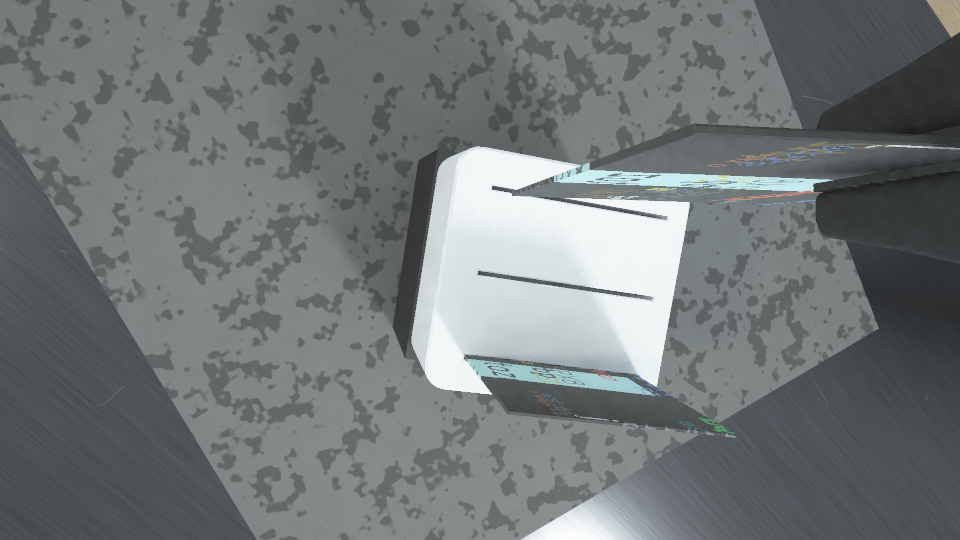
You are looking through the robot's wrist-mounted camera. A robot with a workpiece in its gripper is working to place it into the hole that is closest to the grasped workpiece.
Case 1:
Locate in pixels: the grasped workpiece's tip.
[640, 198]
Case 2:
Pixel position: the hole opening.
[582, 203]
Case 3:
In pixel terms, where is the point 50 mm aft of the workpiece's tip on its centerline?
[771, 179]
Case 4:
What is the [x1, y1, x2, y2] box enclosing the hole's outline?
[495, 185, 665, 219]
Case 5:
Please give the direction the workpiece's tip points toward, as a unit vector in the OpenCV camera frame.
[-0.11, -0.06, 0.99]
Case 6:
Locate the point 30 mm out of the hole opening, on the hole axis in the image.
[625, 203]
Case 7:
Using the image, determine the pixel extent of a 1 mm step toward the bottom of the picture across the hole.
3.5
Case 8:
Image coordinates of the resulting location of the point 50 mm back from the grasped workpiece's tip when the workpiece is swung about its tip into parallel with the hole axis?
[800, 196]
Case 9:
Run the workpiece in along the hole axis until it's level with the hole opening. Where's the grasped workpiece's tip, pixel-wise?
[558, 199]
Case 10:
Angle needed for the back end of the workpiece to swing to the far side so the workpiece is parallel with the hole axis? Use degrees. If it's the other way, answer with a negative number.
5
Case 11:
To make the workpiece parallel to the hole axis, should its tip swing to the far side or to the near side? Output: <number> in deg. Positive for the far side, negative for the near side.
-5
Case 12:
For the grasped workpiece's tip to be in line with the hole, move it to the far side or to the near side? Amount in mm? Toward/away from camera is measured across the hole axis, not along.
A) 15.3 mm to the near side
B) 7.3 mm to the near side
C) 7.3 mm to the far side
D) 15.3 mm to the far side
C
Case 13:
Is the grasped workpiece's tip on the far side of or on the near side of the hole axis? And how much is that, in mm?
near side, 7.3 mm
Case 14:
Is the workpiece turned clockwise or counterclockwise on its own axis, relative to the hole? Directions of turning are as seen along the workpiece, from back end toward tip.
counterclockwise
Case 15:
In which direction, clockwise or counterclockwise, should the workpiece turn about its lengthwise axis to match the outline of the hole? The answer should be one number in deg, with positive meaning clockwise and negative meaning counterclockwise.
7
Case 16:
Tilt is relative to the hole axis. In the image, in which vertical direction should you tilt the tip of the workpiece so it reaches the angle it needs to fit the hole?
Up
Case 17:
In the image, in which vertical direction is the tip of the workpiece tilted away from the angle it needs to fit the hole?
Down
